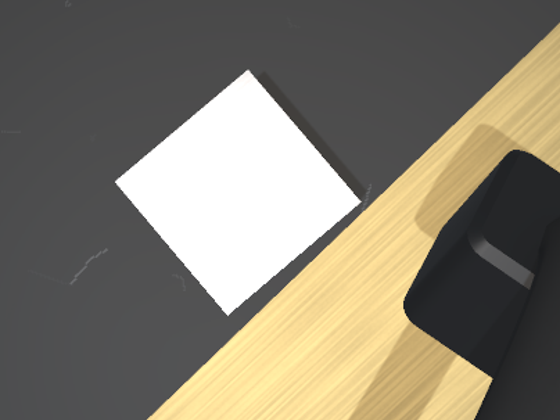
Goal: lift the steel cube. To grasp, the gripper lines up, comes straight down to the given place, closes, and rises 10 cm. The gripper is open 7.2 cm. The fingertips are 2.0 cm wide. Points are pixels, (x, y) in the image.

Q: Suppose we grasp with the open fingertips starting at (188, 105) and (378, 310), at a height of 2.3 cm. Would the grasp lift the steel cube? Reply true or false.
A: true
